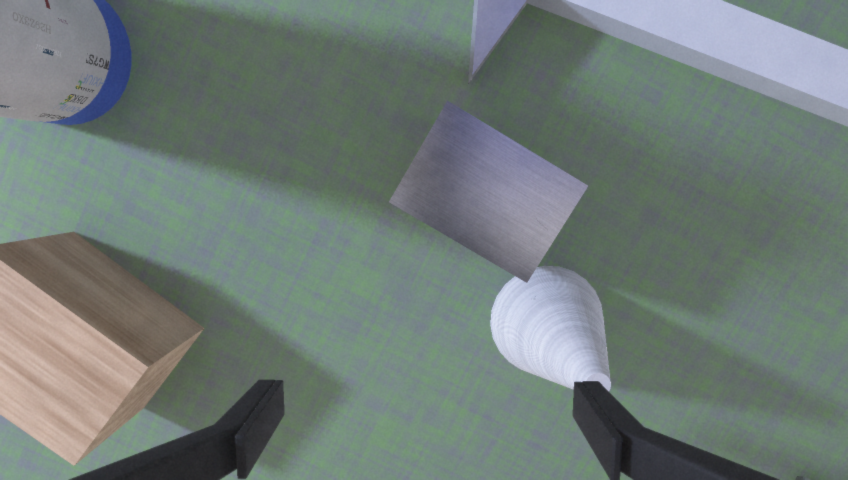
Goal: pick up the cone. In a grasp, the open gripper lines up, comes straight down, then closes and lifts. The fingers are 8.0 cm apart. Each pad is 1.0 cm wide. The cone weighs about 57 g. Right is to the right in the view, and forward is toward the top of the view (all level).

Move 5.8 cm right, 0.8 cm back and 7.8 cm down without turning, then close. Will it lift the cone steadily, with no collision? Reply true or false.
true

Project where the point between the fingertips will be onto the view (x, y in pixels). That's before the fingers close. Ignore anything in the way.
(562, 334)

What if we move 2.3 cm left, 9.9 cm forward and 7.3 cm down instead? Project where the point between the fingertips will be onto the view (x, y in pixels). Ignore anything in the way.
(370, 77)

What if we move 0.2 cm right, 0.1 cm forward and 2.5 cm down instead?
(433, 360)

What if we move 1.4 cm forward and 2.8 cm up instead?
(428, 397)

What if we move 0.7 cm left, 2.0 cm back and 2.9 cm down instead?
(407, 414)

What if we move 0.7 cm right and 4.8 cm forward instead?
(455, 227)

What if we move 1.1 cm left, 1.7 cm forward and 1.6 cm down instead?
(393, 320)

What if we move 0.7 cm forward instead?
(428, 374)
